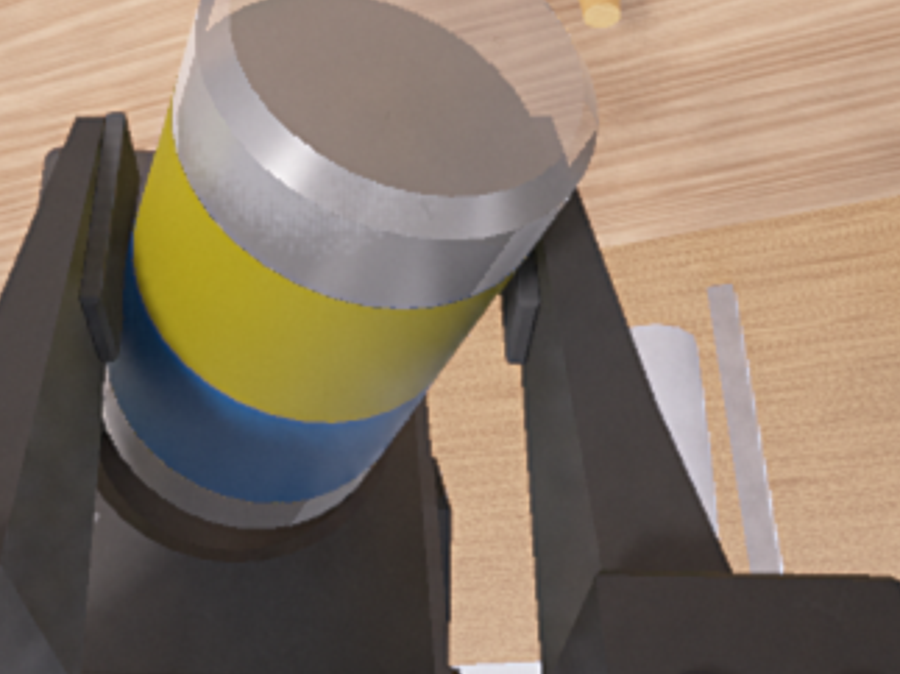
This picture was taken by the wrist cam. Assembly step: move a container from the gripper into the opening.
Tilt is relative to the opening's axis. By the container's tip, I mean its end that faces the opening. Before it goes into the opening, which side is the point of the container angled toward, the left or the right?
It's angled toward the left.

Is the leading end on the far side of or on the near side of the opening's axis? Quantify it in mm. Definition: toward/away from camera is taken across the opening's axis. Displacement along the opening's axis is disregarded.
3.2 mm to the near side

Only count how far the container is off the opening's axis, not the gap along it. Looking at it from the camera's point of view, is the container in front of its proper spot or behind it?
front

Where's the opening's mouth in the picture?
(235, 399)

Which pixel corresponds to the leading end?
(241, 389)

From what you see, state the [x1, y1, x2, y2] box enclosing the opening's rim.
[91, 276, 377, 541]

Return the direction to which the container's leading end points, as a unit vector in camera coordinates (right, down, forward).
[-0.24, 0.62, 0.74]

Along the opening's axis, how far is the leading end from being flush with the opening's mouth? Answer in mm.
9.0 mm

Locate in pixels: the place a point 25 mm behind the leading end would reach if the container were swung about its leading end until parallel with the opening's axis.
(257, 260)

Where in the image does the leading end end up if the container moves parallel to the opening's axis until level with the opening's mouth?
(236, 427)
